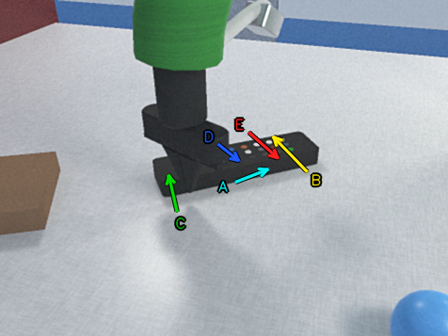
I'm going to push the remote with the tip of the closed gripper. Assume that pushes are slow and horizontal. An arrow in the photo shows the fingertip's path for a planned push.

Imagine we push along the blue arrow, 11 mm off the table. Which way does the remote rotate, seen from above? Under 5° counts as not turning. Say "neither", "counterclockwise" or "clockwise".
neither

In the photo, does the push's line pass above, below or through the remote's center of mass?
Through it

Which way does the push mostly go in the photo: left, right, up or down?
right

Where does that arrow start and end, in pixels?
From (218, 144) to (238, 160)
